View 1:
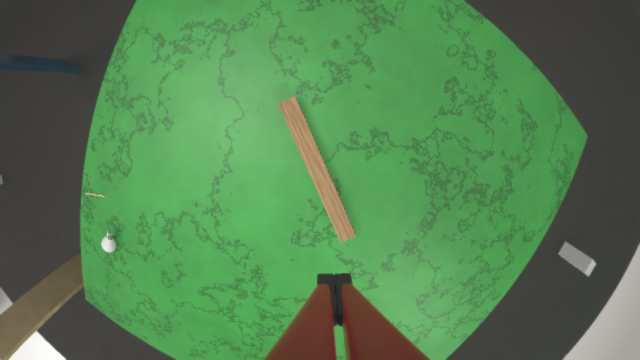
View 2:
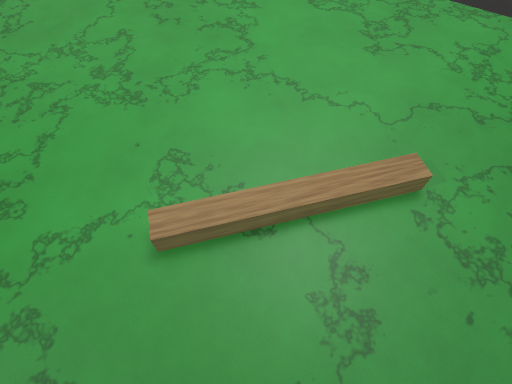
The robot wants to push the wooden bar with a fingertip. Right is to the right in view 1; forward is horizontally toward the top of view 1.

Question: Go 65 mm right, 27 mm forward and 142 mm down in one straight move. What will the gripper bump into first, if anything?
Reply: Nothing
